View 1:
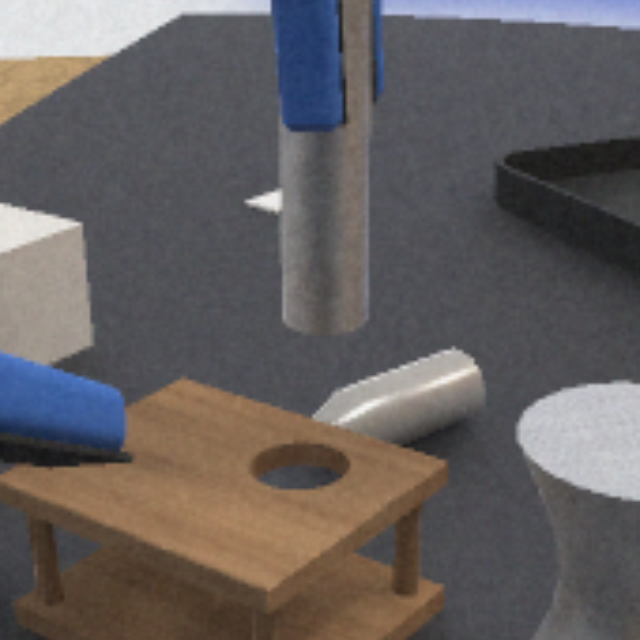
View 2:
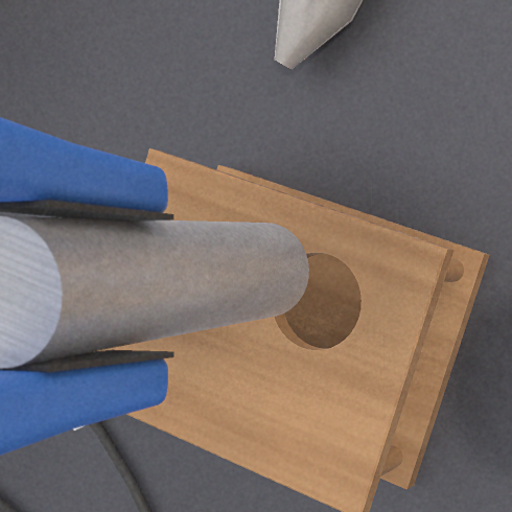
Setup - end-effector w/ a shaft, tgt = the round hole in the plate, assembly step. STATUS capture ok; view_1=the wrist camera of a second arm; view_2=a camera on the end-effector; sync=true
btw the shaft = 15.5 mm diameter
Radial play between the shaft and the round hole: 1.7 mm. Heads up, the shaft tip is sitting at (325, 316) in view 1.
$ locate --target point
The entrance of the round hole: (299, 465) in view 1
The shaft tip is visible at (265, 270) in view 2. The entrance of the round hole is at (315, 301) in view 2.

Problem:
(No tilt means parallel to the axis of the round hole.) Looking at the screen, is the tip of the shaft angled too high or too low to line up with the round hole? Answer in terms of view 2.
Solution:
Too high

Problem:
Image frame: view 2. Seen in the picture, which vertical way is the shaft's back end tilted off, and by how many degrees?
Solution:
Down, 3°

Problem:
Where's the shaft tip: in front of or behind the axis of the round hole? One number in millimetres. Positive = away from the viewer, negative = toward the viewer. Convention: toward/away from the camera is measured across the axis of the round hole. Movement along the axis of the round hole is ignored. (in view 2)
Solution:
-4

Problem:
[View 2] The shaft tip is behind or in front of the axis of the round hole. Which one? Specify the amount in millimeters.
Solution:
4 mm in front

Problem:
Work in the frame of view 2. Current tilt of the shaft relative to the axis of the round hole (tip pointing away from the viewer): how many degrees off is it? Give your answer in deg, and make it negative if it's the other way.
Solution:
1

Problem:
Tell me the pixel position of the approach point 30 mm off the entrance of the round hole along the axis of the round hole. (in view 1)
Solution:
(295, 317)

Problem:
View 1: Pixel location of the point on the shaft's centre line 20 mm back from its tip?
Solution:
(324, 213)

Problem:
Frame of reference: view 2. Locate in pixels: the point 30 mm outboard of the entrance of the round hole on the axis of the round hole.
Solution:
(240, 304)

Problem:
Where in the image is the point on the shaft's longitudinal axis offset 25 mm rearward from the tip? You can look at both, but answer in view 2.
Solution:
(185, 276)

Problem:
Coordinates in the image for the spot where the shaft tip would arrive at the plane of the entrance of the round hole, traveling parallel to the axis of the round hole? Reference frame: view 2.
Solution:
(333, 272)

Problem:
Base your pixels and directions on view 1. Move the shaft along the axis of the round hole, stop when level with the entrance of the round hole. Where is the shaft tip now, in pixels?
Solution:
(327, 455)

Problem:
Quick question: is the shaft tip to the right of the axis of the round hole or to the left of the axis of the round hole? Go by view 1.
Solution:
Right

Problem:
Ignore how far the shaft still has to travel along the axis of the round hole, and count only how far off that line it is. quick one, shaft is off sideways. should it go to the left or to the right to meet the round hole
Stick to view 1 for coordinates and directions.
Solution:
to the left
